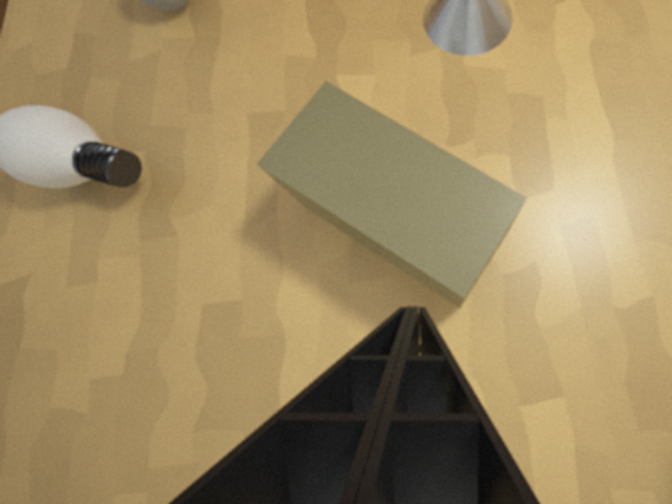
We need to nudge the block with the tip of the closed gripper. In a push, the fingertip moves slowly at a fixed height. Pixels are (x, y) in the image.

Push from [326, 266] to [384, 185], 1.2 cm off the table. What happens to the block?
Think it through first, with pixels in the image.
In the image, it goes mostly up.
The center of mass is at [397, 202]. Projected to the push's height, it's at [402, 214].
The push's line passes left of the center of mass.
Pushing up, left of the center of mass, turns it clockwise.
Answer: It slides, and turns clockwise by about 30° (seen from above).
